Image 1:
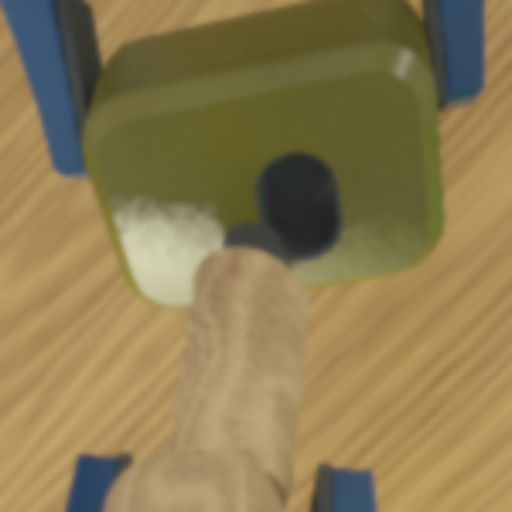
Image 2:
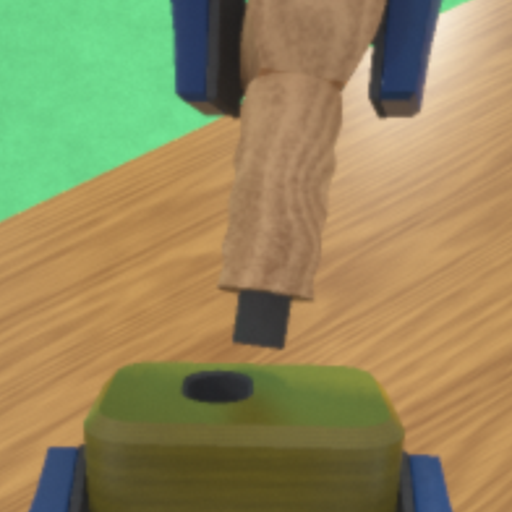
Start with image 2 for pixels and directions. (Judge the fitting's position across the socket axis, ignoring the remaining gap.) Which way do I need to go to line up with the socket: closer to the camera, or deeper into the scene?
Closer to the camera.
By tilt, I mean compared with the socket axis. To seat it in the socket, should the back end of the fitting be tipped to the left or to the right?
left
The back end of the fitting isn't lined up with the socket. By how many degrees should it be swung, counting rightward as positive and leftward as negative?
-7.1°
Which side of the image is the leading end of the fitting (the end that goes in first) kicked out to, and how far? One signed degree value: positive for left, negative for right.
7.1°
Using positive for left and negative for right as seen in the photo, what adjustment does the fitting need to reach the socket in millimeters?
+5.0 mm
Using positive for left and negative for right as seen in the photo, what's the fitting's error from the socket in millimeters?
-5.0 mm
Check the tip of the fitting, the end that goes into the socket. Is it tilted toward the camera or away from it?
Toward the camera
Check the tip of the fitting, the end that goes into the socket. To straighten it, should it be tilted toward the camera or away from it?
Away from it
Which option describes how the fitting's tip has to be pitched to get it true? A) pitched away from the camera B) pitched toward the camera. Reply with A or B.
A
